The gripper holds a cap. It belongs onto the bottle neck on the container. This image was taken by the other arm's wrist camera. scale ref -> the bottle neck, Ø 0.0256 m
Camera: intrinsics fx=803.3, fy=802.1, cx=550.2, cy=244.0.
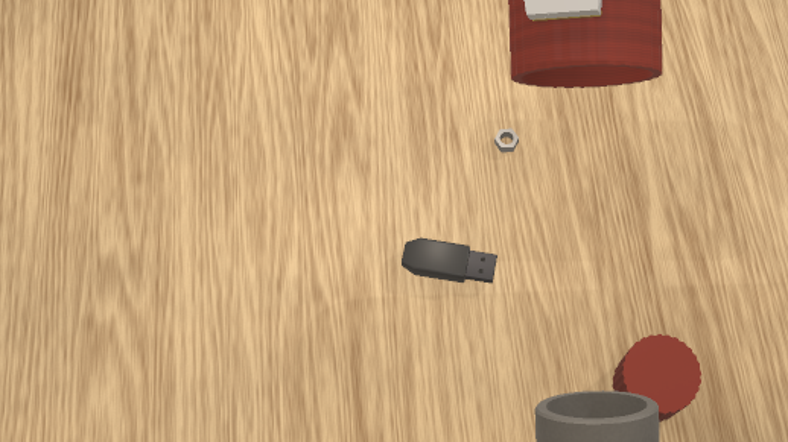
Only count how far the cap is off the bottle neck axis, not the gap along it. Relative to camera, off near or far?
Far
